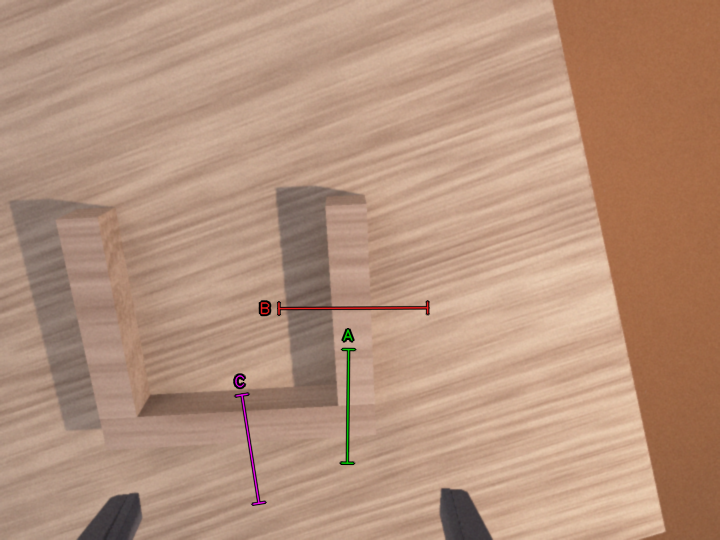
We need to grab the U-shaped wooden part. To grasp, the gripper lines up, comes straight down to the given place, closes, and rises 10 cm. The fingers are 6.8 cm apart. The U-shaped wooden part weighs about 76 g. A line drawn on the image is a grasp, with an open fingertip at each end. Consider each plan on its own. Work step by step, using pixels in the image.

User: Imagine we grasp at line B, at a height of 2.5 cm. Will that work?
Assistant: Open fingertips: [278, 308] and [427, 307]
Way in: clear.
Between the pads: nothing. They close 0.4 cm short of it.
Answer: No

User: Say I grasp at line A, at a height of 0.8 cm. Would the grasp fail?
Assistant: Open fingertips: [347, 463] and [348, 349]
Way in: a finger hits the U-shaped wooden part at [342, 357].
Answer: Yes.
